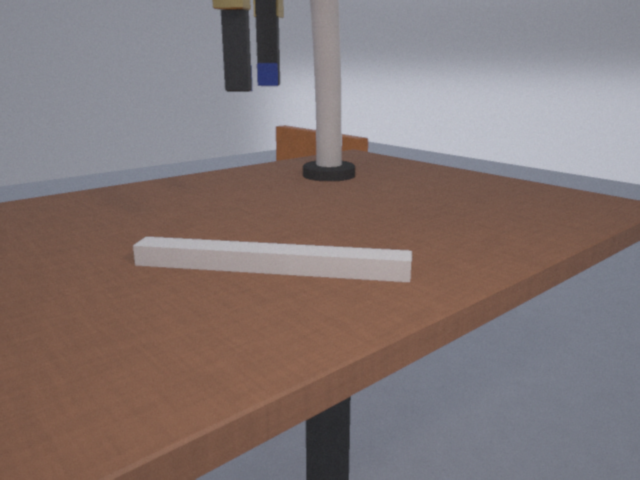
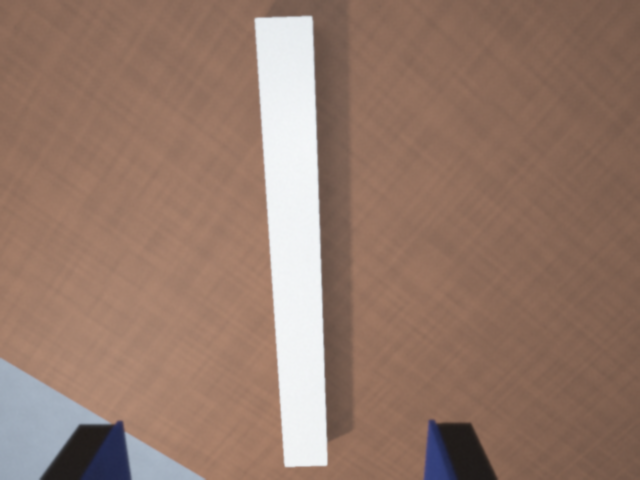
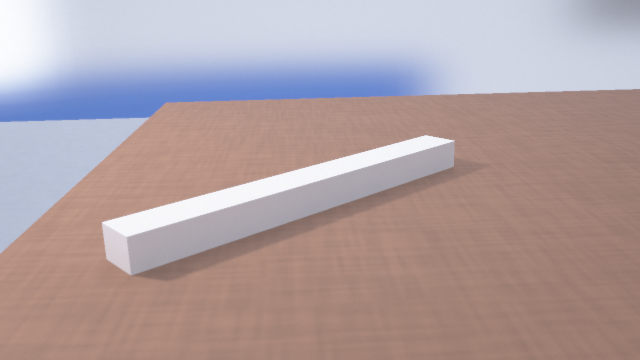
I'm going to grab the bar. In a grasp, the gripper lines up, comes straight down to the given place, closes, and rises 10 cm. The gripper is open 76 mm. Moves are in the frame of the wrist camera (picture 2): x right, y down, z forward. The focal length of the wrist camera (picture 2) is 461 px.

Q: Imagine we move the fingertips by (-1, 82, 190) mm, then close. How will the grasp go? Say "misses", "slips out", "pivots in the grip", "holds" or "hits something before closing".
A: holds

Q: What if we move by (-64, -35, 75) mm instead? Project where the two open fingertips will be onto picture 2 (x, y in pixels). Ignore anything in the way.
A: (49, 286) and (231, 285)

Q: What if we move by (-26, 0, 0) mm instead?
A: (28, 452) and (325, 451)

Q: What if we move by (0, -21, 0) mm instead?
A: (128, 372) and (425, 371)
